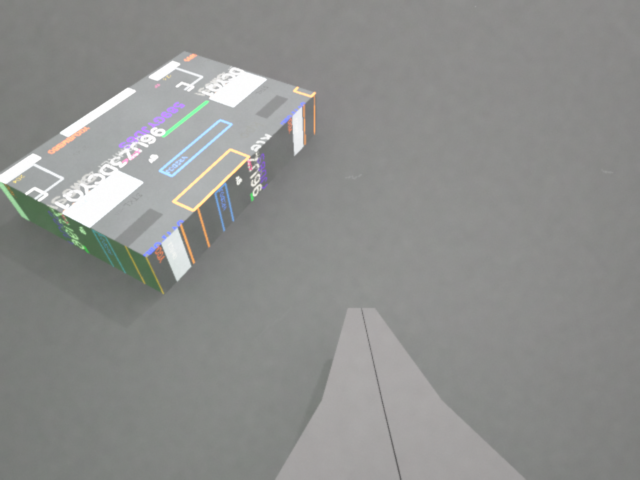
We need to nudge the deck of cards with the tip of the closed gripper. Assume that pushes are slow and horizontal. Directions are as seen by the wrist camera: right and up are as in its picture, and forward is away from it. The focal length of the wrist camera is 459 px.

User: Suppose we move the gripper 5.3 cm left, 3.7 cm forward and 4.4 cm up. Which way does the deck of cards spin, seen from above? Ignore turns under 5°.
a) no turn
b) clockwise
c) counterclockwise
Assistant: a

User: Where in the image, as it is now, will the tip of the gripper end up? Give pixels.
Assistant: [193, 167]
